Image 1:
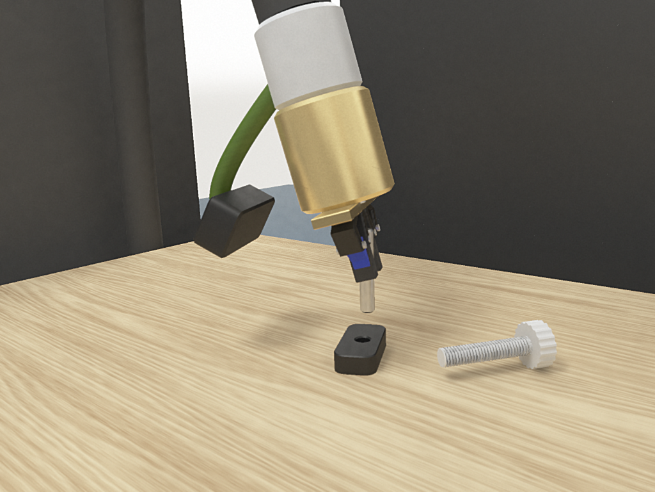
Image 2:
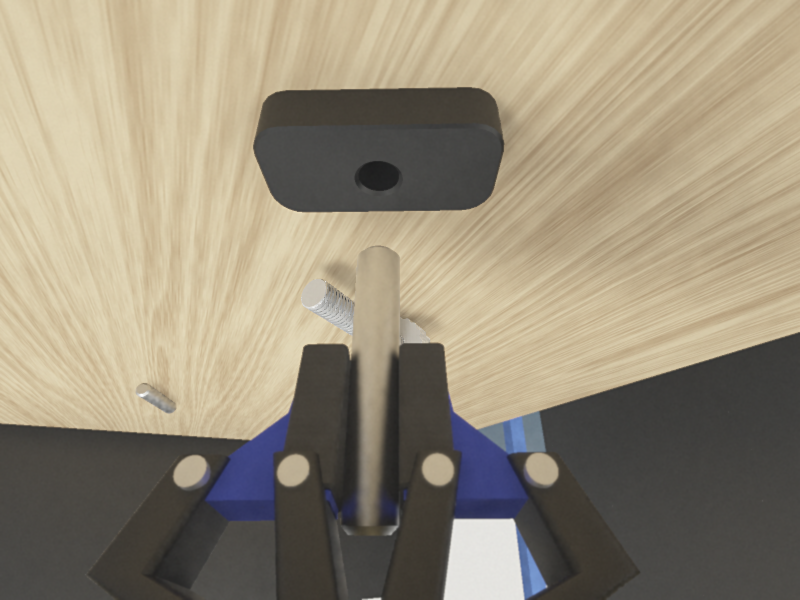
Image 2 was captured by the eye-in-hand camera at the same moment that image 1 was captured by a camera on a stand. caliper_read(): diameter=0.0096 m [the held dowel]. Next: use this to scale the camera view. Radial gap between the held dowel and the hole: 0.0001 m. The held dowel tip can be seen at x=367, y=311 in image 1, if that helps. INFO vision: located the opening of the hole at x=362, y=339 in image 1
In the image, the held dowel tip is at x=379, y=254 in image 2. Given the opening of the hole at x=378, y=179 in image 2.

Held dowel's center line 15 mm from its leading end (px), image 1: x=367, y=289
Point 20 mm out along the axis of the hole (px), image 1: x=362, y=310
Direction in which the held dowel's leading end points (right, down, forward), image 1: [0.04, 0.97, 0.23]
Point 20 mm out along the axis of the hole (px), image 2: x=377, y=247
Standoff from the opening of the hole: 19 mm
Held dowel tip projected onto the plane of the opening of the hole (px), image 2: x=380, y=189
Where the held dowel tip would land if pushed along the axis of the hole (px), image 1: x=368, y=339
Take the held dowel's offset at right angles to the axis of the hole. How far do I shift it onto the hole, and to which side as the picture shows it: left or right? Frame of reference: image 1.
4 mm to the left
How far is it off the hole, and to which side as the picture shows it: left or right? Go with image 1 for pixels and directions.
4 mm to the right
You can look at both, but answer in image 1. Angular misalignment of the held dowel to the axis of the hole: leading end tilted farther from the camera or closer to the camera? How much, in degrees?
1° farther
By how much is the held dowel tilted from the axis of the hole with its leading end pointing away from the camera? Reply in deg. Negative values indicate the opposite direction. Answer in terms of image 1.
1
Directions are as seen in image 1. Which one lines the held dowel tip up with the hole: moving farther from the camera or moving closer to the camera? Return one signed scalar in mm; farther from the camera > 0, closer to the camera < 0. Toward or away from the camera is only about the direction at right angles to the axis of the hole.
0
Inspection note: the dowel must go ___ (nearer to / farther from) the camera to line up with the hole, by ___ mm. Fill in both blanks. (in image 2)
Nearer to, 4 mm
